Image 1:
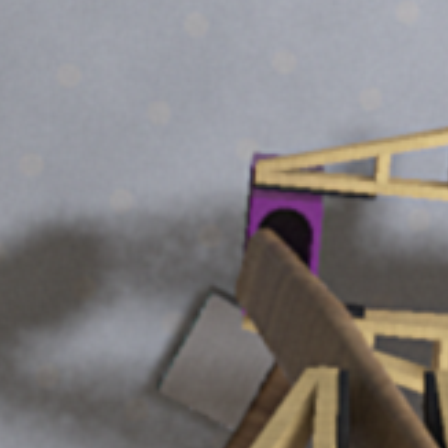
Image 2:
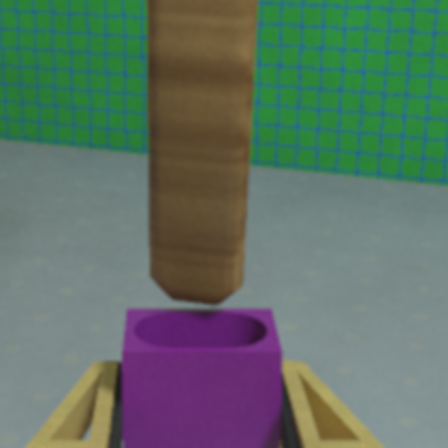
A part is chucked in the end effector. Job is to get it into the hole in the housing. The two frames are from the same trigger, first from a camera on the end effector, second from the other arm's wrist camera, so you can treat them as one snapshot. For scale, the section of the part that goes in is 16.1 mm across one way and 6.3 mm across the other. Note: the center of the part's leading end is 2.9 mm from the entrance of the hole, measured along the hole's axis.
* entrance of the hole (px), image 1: (282, 258)
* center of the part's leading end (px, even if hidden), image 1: (253, 262)
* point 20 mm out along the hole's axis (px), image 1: (282, 281)
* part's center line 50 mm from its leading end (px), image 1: (307, 333)
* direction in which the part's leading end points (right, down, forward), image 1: [-0.25, -0.06, 0.97]
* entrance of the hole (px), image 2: (200, 329)
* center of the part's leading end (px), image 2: (195, 296)
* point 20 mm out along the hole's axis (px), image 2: (201, 214)
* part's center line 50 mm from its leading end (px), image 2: (201, 16)
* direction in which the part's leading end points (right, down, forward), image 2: [0.00, 0.90, 0.44]
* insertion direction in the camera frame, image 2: [0.00, 0.97, 0.24]
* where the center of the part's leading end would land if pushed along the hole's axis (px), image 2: (195, 312)
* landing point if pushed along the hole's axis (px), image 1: (253, 259)
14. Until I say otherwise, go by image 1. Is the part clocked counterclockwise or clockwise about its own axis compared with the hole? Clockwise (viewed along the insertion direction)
clockwise
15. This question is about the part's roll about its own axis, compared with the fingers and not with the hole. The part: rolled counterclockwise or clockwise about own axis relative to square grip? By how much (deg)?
clockwise, 17 deg
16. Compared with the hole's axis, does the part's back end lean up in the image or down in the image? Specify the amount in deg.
down, 1 deg
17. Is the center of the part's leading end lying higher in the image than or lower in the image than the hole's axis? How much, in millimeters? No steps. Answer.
lower, 0.1 mm
